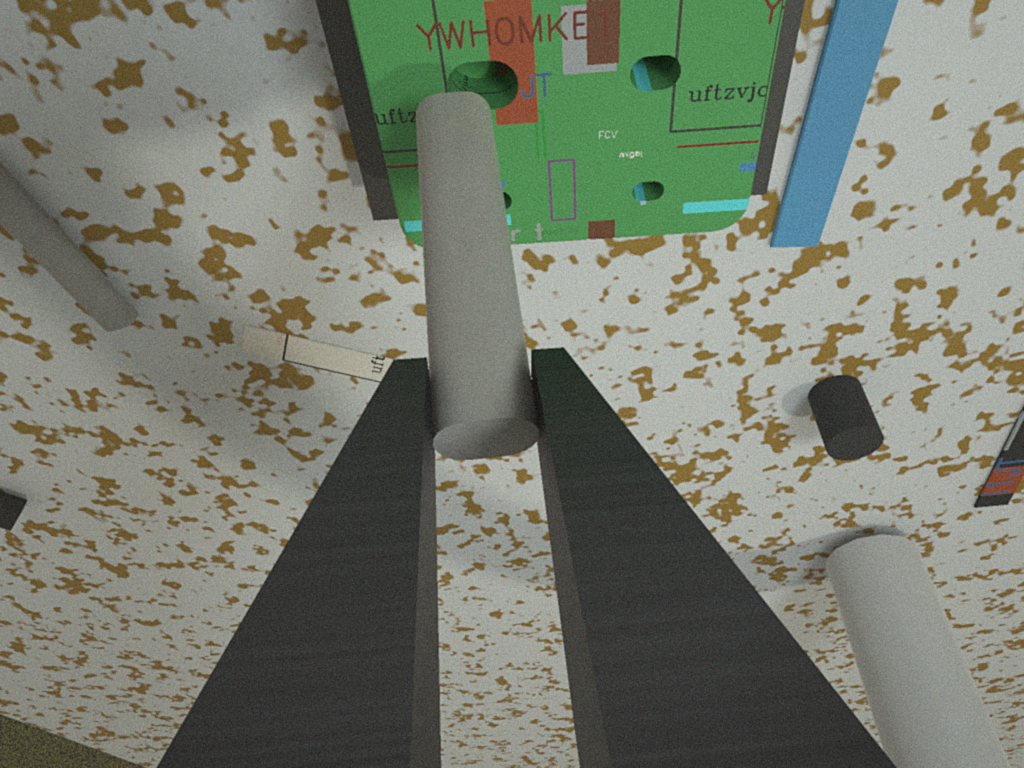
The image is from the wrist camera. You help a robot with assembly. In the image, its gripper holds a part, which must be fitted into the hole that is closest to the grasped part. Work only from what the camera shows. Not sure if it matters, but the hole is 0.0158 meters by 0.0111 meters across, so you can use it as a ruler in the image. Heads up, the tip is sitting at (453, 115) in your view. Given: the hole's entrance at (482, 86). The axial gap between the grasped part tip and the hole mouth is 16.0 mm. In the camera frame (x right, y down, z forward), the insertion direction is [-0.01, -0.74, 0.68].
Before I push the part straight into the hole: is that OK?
Not yet. Swing the part's back end 7 deg left and 6 deg to the near side, pivoting on its tip. Turn it 3 deg counterclockwise, as seen from its back end. Shift the part 5.6 mm right and 0.7 mm to the far side. Then push it straight in.
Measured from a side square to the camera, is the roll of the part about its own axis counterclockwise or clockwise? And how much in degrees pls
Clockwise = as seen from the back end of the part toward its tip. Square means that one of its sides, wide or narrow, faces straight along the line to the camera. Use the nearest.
0 deg
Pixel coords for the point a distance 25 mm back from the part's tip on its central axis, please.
(461, 196)
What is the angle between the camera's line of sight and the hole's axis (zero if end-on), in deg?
26 deg
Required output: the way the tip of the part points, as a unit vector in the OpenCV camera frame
[-0.11, -0.81, 0.58]
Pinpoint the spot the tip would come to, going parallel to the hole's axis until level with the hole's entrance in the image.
(457, 79)
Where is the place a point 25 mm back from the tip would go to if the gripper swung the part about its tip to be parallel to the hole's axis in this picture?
(445, 183)
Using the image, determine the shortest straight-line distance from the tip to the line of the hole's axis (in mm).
5.7 mm
